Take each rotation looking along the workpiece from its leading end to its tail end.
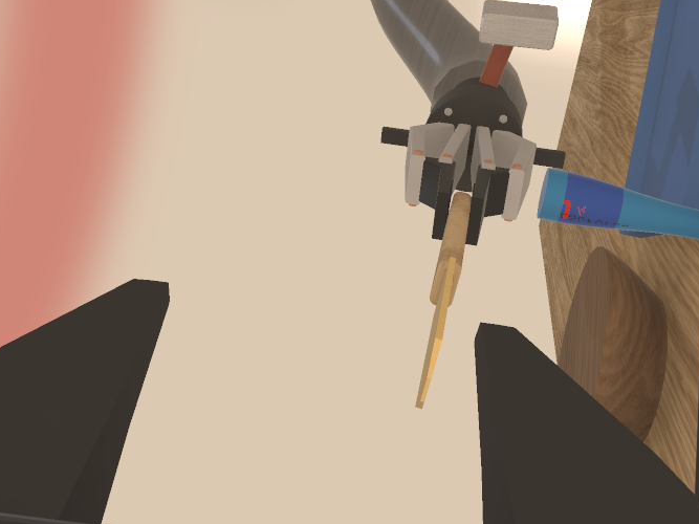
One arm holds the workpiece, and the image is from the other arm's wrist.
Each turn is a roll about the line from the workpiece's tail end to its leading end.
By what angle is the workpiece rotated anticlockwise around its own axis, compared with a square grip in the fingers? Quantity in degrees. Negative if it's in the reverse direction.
-7
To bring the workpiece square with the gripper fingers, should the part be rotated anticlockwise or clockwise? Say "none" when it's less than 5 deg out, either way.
anticlockwise
